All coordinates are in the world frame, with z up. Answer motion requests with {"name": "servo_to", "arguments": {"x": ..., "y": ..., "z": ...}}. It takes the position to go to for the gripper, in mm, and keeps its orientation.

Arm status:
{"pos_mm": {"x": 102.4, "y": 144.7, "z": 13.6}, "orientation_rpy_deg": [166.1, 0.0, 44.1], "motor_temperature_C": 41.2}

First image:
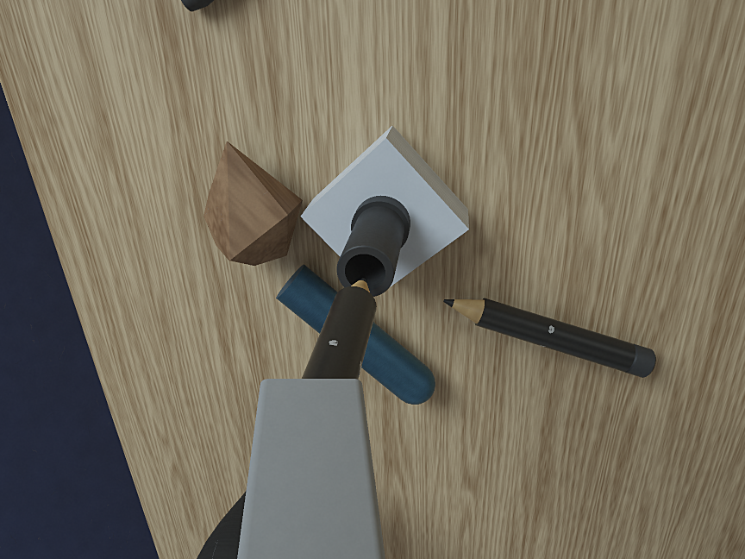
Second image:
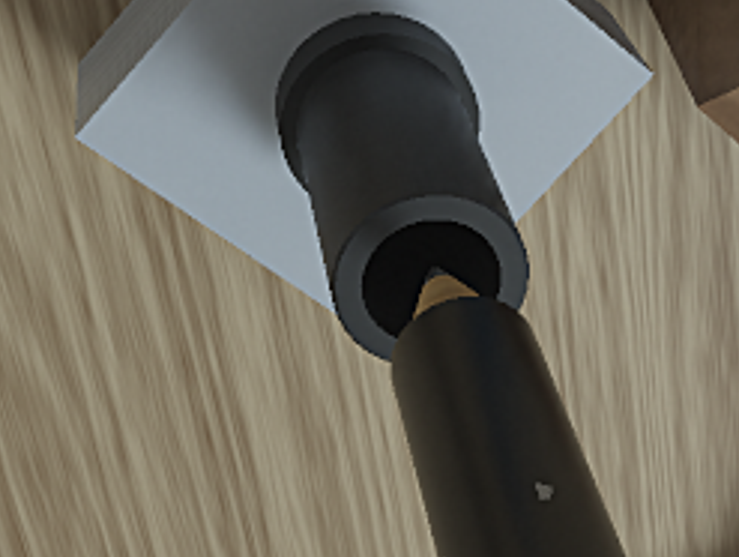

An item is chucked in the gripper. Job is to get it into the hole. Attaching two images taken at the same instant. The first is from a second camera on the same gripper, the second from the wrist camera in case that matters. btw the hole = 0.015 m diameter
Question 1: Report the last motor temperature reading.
41.2 C

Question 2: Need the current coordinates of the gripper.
{"x": 102.4, "y": 144.7, "z": 13.6}

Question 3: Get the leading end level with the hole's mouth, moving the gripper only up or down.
{"name": "servo_to", "arguments": {"x": 102.4, "y": 144.7, "z": 11.8}}
